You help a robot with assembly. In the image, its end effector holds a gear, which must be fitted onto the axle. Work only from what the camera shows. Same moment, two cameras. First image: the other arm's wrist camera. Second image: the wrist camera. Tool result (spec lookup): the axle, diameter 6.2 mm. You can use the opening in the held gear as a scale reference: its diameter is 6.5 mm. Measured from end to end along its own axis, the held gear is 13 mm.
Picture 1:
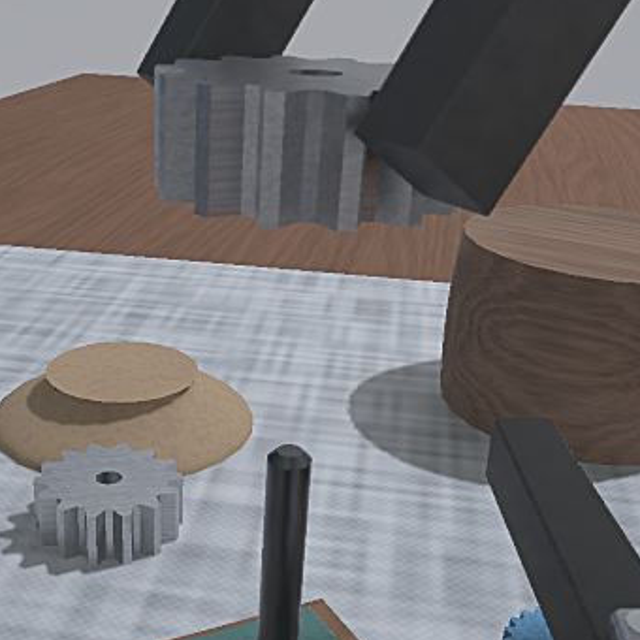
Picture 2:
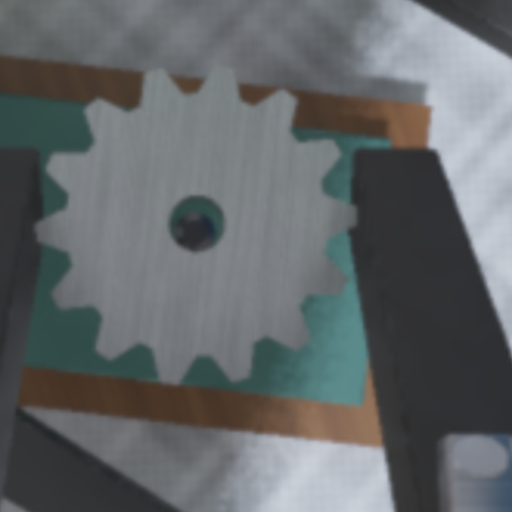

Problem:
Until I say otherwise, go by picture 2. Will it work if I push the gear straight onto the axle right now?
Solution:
Yes. It's lined up and straight, so slide it straight on.
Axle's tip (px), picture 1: (290, 450)
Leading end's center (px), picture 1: (306, 191)
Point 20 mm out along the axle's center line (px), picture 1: (299, 311)
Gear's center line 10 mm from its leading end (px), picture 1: (312, 104)
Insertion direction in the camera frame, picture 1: [-0.03, 0.90, 0.44]
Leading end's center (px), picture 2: (196, 226)
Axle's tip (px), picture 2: (194, 232)
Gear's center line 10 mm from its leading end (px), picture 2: (196, 224)
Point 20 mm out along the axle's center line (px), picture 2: (195, 229)
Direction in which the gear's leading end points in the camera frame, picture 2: [-0.01, 0.08, 1.00]
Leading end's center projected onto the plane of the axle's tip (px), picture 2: (195, 233)
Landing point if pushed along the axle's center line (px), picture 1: (290, 450)
